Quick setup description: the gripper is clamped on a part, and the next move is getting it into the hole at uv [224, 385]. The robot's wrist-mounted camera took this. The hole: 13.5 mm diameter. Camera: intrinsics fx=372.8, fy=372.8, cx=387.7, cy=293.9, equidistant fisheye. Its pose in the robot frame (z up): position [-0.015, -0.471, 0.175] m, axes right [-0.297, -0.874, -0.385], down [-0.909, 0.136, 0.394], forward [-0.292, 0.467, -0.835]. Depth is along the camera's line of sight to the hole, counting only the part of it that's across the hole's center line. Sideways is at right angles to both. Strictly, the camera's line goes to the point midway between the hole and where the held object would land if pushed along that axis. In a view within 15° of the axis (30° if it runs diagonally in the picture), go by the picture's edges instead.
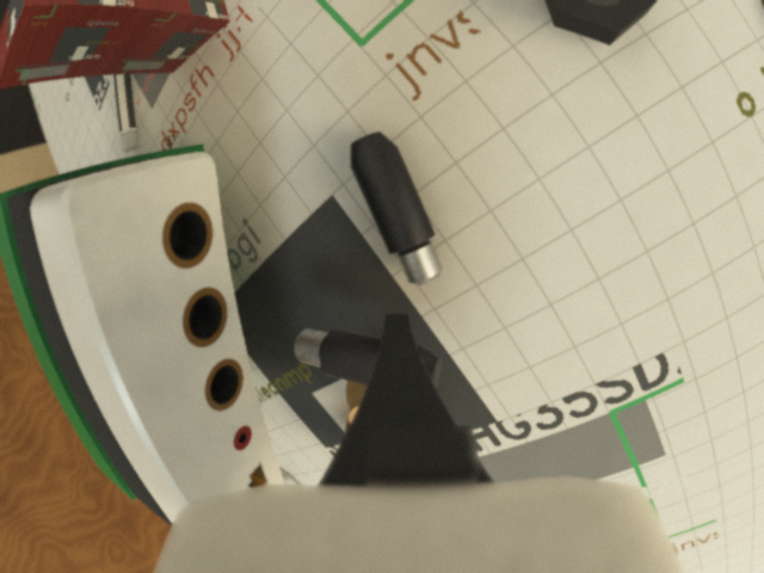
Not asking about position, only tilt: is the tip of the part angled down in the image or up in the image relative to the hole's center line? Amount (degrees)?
Down, 1°
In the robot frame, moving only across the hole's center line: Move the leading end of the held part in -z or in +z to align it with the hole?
+z
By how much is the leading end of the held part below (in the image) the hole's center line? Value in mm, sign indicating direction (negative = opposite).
-22.2
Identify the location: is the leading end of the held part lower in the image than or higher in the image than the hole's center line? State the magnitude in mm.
Higher, 22.2 mm
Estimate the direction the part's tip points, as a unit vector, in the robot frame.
[0.29, 0.96, 0.00]
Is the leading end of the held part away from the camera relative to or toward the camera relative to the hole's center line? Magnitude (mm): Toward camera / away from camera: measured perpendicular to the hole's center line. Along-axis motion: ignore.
Away, 27.5 mm
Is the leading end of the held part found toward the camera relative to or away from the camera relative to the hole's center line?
Away
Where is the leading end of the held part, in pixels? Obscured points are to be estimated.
[301, 344]
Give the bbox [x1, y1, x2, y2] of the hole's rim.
[210, 365, 238, 404]
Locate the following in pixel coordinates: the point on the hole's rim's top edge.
[230, 365]
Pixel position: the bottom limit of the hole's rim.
[219, 404]
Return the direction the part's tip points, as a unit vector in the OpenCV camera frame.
[-0.92, -0.13, 0.36]
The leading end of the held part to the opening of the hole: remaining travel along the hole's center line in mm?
6.7 mm
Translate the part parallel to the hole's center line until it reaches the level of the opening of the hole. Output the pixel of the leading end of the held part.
[287, 340]
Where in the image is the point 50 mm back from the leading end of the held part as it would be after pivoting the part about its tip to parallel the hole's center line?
[426, 375]
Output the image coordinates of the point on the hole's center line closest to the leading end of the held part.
[239, 391]
